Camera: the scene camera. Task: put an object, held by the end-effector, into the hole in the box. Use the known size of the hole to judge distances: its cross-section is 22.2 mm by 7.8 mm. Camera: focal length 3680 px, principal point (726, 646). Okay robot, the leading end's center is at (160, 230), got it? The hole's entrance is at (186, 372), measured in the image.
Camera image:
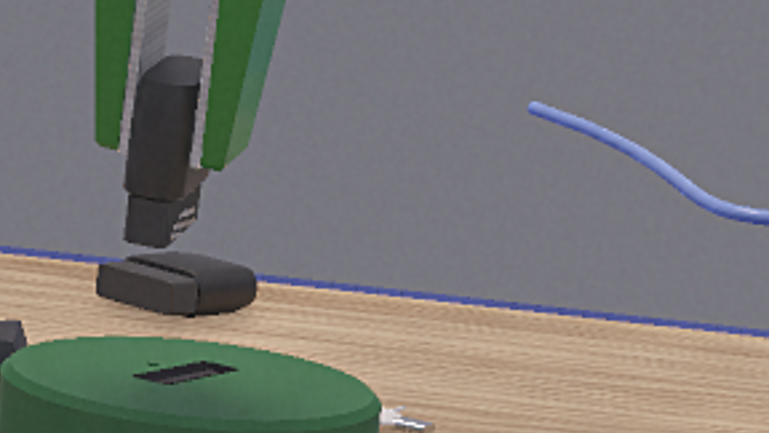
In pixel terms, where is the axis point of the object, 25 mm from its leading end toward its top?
(179, 82)

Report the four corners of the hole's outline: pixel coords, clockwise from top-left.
(128, 375), (204, 360), (242, 369), (167, 385)

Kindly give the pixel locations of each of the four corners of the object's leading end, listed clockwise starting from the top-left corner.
(121, 241), (156, 210), (198, 219), (164, 250)

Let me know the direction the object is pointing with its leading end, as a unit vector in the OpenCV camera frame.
[-0.18, 0.92, 0.36]

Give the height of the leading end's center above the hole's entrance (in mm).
24.7 mm

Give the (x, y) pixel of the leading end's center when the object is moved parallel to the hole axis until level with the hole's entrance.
(147, 376)

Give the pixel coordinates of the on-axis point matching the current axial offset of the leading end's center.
(199, 228)

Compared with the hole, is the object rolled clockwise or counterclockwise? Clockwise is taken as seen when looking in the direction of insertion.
counterclockwise

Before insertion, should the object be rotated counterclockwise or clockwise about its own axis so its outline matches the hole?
clockwise

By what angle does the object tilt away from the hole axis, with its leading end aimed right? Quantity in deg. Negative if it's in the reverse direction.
-2

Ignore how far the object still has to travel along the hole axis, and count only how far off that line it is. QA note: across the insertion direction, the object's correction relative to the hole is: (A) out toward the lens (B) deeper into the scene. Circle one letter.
B

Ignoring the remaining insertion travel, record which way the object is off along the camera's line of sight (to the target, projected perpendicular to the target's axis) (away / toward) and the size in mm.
Toward, 5.9 mm

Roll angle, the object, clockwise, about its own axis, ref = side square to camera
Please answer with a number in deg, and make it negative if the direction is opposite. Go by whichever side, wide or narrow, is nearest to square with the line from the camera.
+13

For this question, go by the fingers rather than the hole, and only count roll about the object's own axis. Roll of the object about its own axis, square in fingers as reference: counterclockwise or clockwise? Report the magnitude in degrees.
0°

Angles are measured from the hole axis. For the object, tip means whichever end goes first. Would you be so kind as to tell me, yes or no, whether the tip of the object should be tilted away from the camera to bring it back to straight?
No

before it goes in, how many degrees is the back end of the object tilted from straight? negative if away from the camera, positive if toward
+6°
